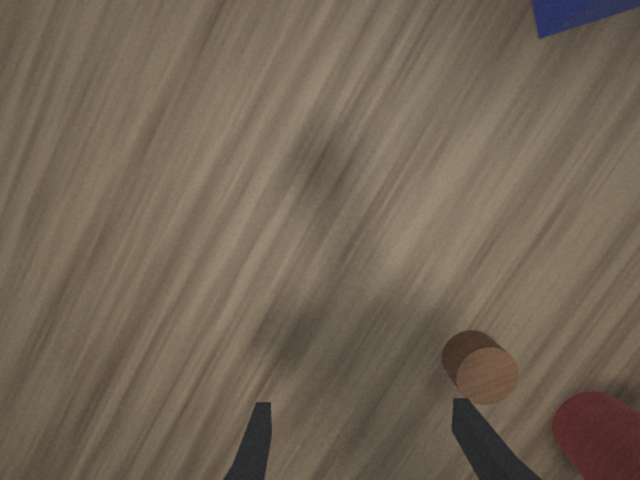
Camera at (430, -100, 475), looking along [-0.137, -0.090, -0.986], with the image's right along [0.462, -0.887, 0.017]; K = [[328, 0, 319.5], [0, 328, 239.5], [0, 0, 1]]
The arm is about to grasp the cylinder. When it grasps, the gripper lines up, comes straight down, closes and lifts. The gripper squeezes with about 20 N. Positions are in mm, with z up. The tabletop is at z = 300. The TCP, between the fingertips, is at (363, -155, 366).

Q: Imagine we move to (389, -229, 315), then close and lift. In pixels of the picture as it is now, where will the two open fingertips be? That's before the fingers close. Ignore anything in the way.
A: (430, 367) and (554, 365)

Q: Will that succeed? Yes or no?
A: Yes

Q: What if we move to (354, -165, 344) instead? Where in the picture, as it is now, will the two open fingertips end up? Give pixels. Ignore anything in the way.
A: (288, 409) and (438, 406)

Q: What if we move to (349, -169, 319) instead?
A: (295, 388) and (423, 385)

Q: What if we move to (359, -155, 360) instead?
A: (268, 415) and (439, 412)

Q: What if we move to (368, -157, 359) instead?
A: (285, 397) and (456, 394)
